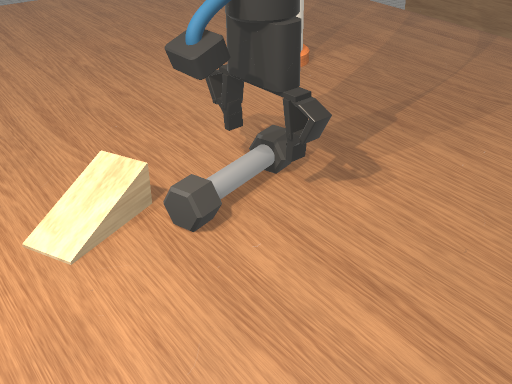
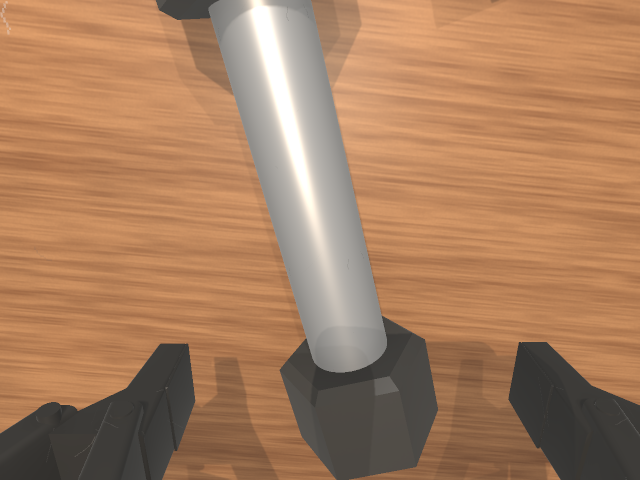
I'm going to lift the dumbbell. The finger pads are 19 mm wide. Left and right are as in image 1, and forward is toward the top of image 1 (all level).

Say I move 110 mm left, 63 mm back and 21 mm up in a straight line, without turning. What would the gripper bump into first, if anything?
Nothing
